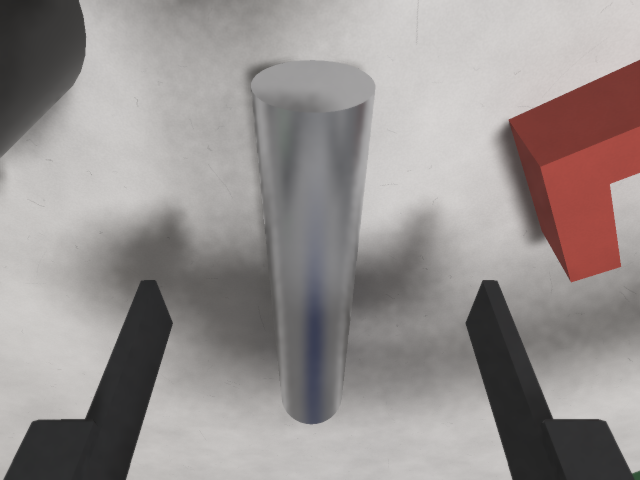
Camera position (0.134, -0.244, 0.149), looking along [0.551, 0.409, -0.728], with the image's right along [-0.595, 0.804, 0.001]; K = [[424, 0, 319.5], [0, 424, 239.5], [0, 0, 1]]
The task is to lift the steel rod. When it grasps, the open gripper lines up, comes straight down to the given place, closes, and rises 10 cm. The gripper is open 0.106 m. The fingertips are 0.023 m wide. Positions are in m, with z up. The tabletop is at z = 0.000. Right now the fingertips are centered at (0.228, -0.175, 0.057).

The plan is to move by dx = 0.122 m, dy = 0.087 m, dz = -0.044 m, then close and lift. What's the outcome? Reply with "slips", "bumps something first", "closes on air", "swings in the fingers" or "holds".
swings in the fingers

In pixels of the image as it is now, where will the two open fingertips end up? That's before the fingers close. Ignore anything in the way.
(236, 390) and (396, 390)

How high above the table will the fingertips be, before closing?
0.013 m
